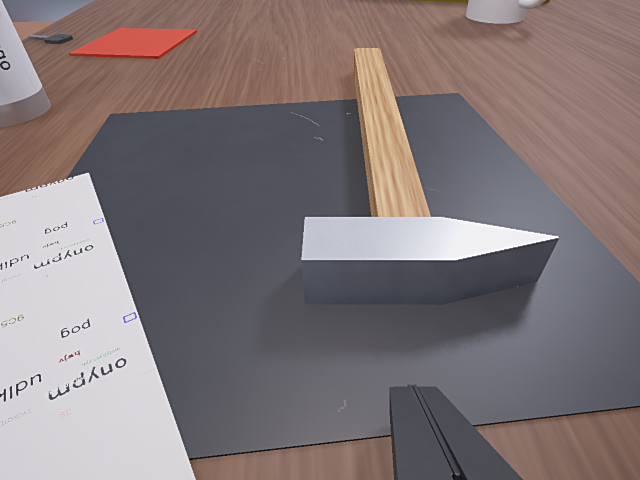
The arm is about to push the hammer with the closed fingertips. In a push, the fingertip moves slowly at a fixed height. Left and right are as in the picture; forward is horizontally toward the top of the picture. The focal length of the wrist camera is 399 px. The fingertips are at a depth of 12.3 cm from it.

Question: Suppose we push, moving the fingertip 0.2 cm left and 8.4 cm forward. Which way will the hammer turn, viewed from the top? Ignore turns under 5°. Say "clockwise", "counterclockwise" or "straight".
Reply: clockwise
